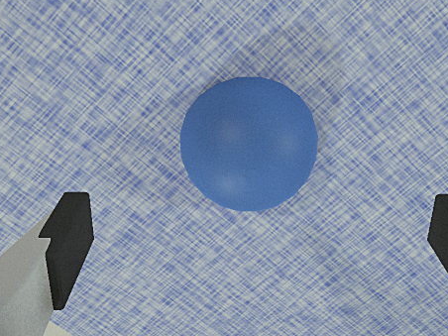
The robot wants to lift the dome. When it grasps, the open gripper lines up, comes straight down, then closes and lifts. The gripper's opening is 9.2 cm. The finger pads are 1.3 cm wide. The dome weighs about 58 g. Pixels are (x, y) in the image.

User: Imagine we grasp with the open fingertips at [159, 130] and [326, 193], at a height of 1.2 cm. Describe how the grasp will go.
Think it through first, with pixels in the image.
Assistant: Way in: clear.
The fingers overlap it by 2.4 cm from their tips.
Width at the pads: 6.6 cm
Once gripped, the pads press on it about 20° from head-on.
Weight: about 58 g
Center of mass: [249, 153], 0.6 cm horizontally from the middle of where it's gripped
The pads can hold that.
Answer: It's held firmly, and lifts cleanly.
